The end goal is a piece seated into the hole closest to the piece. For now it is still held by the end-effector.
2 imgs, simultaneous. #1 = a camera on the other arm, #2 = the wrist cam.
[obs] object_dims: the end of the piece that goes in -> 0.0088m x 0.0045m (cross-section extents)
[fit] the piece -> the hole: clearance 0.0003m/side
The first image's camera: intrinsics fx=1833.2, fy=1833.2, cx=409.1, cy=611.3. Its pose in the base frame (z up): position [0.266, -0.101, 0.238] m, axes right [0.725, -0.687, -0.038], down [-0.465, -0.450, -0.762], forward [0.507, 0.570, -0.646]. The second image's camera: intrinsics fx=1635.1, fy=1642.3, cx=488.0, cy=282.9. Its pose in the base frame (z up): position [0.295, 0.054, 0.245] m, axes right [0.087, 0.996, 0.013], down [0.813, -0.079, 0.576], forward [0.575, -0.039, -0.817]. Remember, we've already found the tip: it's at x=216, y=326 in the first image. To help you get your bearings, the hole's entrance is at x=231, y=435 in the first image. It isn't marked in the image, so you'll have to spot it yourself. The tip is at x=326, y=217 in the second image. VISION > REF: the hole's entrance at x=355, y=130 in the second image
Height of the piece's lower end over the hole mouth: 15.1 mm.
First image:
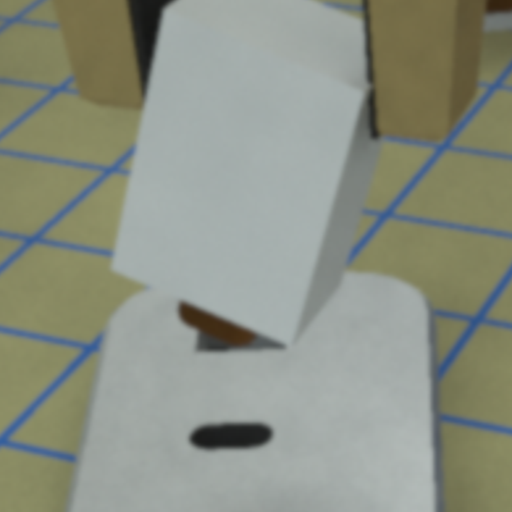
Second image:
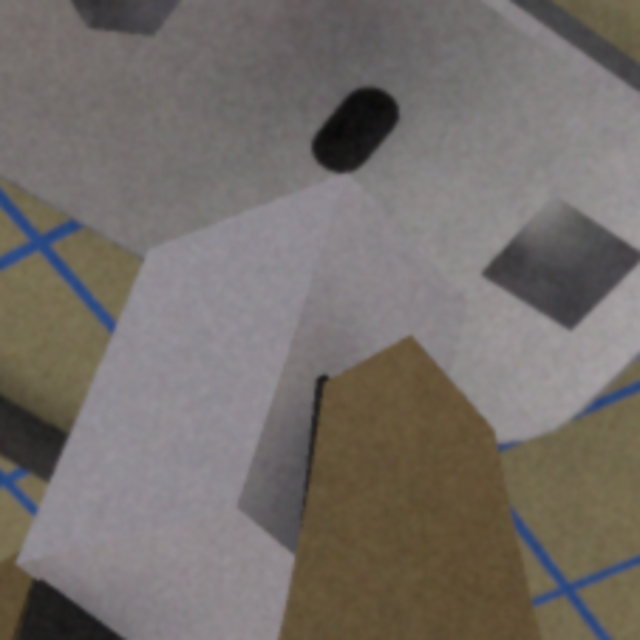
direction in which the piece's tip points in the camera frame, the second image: [0.18, -0.75, 0.64]
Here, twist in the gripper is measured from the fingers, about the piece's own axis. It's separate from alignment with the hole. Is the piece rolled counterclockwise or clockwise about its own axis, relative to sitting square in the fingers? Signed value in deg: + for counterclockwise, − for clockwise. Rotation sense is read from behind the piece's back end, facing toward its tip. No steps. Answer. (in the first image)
1
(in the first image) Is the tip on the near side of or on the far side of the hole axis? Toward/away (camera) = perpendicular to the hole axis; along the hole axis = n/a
near side
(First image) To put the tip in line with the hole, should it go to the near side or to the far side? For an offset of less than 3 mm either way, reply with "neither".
neither
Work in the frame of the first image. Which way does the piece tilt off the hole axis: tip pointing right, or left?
left
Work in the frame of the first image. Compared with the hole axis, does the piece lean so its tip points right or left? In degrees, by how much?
left, 18 degrees
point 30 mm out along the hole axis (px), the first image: x=201, y=190
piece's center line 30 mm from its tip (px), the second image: x=216, y=545
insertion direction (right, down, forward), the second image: [-0.01, -0.58, 0.82]
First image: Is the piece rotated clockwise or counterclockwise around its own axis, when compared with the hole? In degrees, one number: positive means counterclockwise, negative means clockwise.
-19
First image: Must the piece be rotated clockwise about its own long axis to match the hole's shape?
no
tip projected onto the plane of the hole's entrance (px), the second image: x=338, y=121
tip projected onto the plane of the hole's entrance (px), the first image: x=230, y=444
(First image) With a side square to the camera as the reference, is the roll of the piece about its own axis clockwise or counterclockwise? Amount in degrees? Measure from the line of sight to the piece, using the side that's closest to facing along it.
clockwise, 15 degrees
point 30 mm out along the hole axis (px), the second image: x=332, y=343
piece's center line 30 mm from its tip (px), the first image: x=282, y=64
